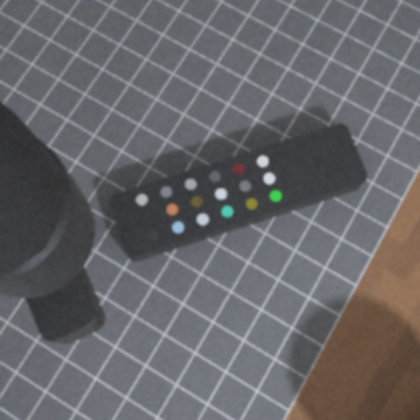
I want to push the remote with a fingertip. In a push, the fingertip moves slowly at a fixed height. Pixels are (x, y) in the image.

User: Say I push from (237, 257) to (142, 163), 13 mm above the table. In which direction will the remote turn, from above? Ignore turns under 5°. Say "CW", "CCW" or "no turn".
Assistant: CW
